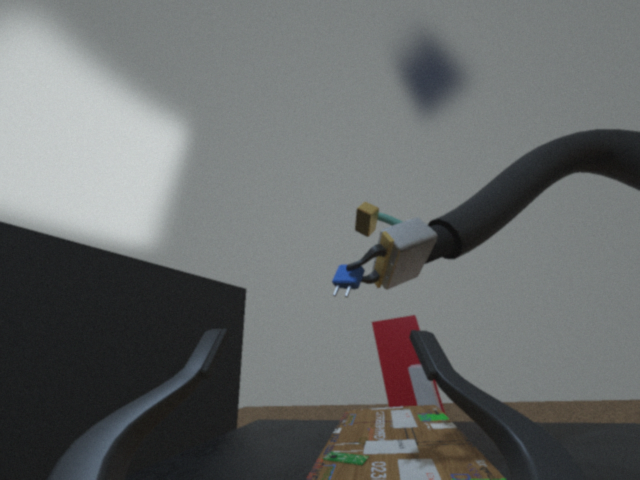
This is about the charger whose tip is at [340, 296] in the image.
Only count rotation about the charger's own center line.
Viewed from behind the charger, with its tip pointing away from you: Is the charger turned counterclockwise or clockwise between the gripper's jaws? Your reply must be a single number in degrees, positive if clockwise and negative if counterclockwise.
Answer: 32
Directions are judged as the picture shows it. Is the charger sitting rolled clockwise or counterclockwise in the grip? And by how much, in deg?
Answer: counterclockwise, 32°
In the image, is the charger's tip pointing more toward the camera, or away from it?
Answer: toward
